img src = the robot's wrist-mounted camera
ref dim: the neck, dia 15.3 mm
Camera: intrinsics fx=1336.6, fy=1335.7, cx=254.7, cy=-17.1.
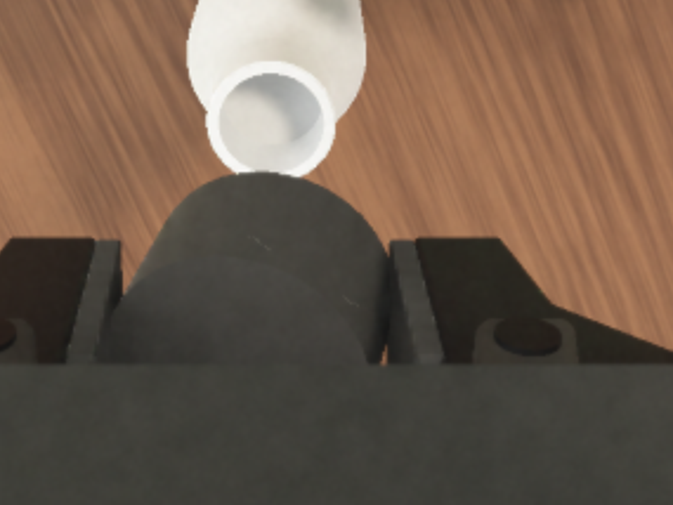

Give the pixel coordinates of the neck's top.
(271, 123)
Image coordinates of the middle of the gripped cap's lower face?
(273, 280)
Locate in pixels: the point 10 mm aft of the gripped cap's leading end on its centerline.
(247, 345)
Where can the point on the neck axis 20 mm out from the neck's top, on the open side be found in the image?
(266, 190)
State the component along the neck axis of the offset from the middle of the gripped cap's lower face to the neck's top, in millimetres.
42.2
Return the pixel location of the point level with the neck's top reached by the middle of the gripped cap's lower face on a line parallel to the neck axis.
(282, 115)
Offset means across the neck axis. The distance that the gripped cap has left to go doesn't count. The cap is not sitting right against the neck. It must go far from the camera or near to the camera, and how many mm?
Far from the camera, by 1.1 mm.
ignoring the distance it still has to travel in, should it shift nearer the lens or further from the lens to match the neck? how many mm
further from the lens, 1.1 mm
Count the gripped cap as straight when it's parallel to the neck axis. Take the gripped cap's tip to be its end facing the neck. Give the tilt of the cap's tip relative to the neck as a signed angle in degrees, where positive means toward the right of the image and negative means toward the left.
+10°
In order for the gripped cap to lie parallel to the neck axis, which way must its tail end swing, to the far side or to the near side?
Near side
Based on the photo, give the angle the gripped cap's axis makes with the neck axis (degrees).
12
